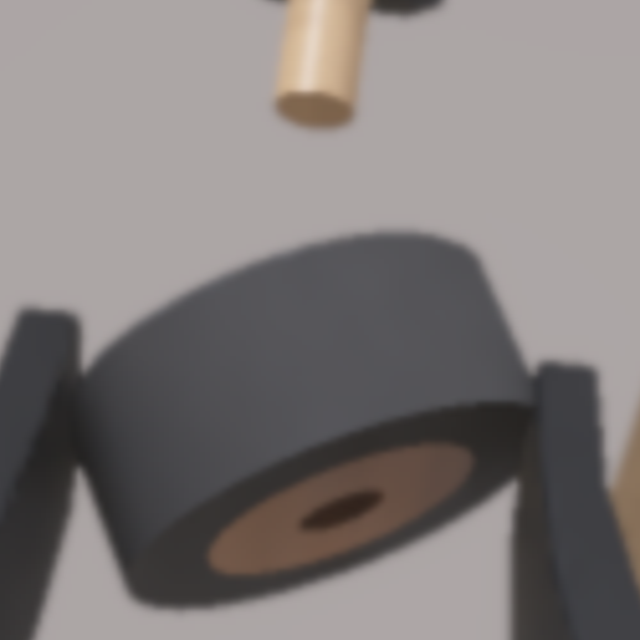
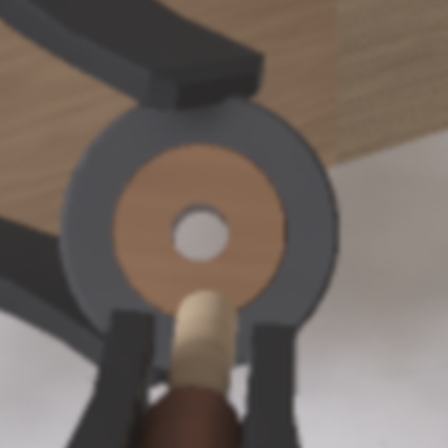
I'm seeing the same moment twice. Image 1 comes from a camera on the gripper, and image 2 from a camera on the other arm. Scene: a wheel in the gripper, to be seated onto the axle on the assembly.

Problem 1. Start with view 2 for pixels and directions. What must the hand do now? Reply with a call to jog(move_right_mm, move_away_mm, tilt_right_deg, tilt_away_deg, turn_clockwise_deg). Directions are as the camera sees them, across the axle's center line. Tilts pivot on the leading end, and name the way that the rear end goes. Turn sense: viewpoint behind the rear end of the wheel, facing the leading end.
jog(2.1, 0.5, -1, -28, 0)
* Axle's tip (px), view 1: (314, 110)
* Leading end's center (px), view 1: (272, 342)
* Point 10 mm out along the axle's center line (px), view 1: (297, 228)
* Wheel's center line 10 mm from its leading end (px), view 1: (322, 463)
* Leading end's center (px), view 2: (199, 231)
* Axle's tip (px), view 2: (207, 317)
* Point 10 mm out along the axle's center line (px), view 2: (212, 276)
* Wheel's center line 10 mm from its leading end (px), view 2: (201, 237)
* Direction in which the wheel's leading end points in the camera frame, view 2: [0.01, 0.06, -1.00]
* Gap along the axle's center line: 20.3 mm
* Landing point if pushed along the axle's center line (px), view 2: (187, 311)
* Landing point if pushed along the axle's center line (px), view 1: (307, 96)
